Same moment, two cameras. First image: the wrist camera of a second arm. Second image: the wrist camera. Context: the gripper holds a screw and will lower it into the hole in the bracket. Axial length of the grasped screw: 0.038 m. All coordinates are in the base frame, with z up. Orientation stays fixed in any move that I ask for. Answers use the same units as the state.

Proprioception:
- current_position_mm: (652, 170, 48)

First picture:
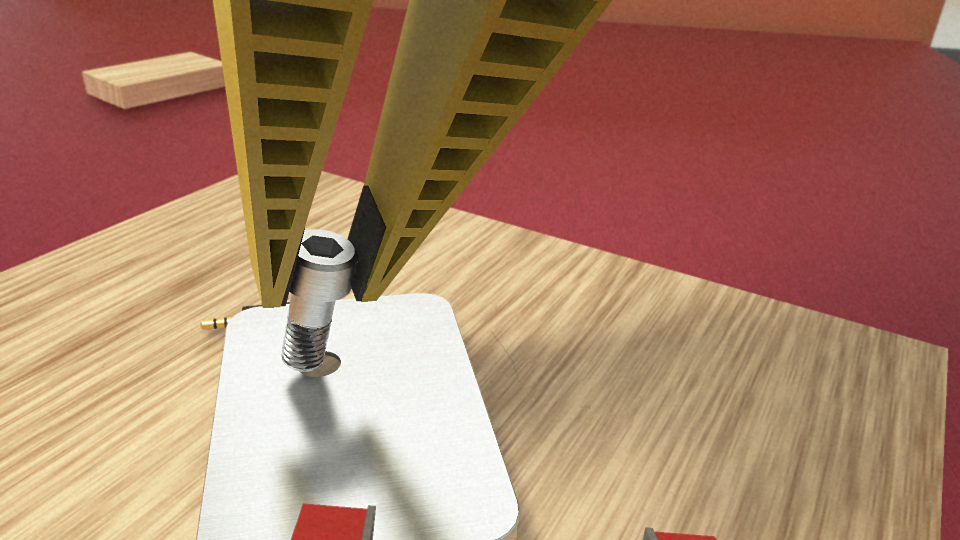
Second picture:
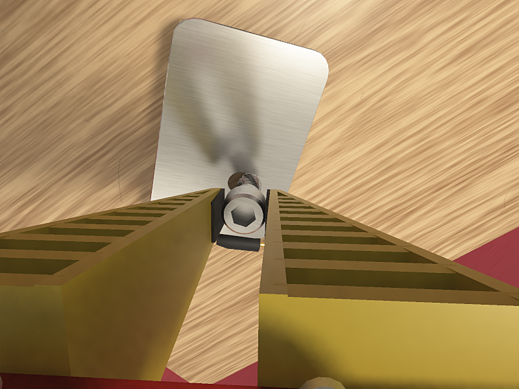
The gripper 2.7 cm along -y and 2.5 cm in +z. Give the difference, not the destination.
(0, -27, 25)

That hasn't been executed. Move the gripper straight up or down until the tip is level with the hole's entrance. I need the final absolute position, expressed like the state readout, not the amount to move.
(652, 170, 44)
